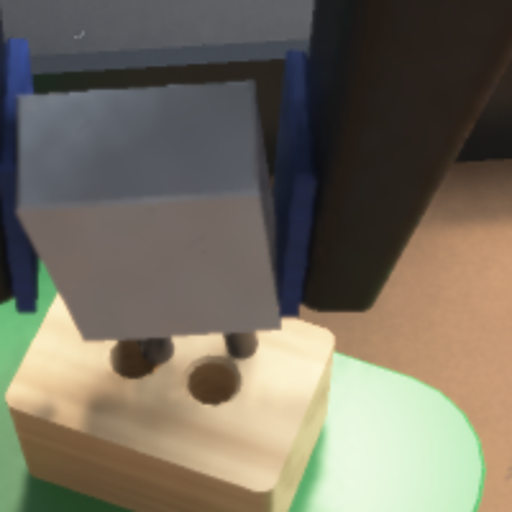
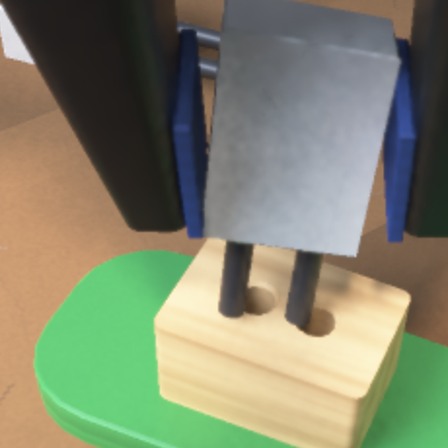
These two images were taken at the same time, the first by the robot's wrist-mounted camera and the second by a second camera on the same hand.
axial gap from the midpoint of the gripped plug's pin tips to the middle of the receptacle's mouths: 0.8 mm
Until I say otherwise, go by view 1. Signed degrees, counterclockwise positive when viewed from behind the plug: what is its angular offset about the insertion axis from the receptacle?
+22
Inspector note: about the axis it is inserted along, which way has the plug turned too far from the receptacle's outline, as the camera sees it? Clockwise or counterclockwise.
counterclockwise
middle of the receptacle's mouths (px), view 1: (172, 367)
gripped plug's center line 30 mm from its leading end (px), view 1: (150, 190)
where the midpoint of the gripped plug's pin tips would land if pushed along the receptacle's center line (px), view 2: (264, 318)
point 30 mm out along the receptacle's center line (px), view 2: (300, 107)
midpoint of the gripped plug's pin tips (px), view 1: (200, 346)
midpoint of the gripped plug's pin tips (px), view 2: (264, 314)
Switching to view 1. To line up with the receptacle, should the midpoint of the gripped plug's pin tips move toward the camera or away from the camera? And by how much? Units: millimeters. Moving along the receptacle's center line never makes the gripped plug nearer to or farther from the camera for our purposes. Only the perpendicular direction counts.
toward, 1.6 mm
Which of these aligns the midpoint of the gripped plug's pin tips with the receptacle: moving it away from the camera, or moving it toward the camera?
toward
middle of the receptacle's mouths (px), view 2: (286, 308)
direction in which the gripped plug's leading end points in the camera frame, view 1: [0.03, 0.22, 0.97]
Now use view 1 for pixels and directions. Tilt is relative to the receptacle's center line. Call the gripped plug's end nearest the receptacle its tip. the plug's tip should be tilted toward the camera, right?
yes
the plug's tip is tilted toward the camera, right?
no
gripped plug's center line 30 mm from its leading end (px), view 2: (302, 84)
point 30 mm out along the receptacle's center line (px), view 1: (152, 157)
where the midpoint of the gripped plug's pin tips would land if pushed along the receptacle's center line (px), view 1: (200, 351)
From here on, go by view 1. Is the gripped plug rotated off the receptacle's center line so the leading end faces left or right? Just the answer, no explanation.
right
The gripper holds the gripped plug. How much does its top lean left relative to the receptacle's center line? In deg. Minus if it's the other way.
6
